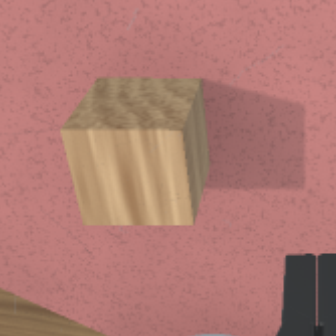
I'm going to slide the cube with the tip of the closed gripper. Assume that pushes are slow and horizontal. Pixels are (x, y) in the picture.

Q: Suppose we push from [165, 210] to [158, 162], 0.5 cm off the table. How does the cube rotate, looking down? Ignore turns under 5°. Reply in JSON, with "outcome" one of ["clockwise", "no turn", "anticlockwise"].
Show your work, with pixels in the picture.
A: In the picture, it goes mostly up.
The center of mass is at [144, 149]. Projected to the push's height, it's at [153, 130].
The push's line passes through the center of mass.
Pushing up, through the center of mass, slides it with almost no turn.
Answer: {"outcome": "no turn"}
